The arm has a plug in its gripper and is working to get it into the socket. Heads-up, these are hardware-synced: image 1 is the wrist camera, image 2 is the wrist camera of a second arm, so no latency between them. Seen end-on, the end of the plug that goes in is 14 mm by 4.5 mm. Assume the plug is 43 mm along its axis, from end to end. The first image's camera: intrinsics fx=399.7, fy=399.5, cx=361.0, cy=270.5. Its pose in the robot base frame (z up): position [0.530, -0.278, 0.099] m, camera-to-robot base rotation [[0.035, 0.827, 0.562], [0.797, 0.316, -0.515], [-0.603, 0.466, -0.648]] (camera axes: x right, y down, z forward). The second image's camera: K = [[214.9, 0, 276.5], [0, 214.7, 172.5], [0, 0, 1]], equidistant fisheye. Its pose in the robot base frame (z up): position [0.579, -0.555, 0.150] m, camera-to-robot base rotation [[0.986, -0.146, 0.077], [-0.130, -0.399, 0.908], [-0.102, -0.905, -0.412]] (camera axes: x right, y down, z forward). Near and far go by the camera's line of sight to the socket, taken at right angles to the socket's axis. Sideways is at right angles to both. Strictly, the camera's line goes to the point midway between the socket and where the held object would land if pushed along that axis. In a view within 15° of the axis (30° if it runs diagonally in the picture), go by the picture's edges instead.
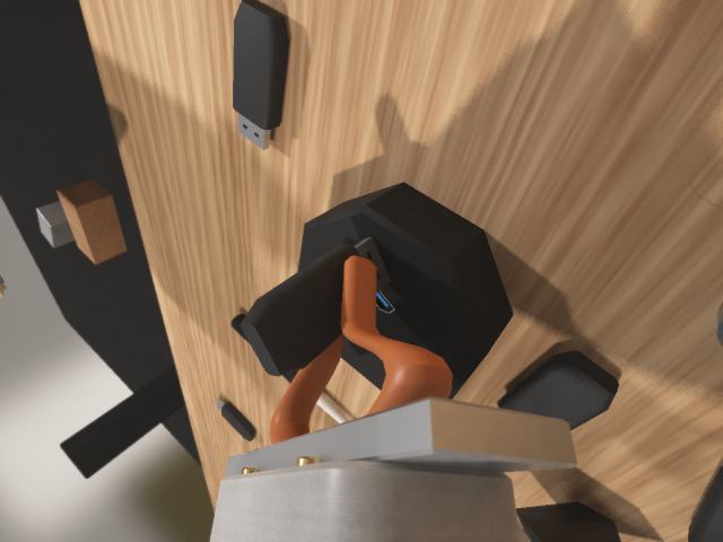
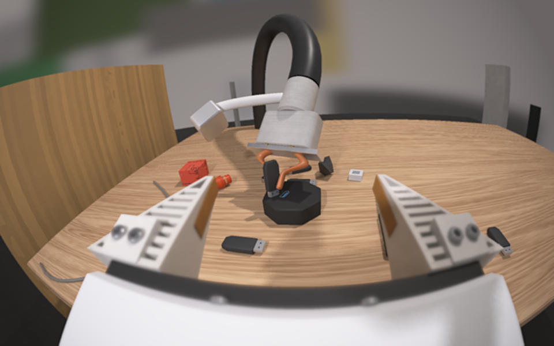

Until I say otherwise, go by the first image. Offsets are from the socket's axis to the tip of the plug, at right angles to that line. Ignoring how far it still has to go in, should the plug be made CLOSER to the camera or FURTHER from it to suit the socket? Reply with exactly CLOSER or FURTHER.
FURTHER
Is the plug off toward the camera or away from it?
toward
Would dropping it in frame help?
Yes
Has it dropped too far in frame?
No
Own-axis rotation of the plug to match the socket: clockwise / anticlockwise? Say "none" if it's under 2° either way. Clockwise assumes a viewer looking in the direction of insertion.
anticlockwise
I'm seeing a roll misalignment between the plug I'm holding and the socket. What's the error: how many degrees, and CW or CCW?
24° CW
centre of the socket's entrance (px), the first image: (374, 293)
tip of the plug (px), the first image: (376, 259)
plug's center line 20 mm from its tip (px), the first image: (330, 295)
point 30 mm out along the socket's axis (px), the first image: (306, 352)
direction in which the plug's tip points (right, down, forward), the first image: [0.60, -0.47, 0.65]
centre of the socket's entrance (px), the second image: (285, 194)
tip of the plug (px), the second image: (274, 195)
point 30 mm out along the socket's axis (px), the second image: (282, 171)
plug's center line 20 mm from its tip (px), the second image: (272, 180)
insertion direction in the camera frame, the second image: [0.10, 0.91, 0.41]
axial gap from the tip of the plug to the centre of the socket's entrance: 0.1 mm
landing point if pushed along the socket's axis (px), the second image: (274, 195)
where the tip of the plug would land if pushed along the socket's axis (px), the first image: (376, 259)
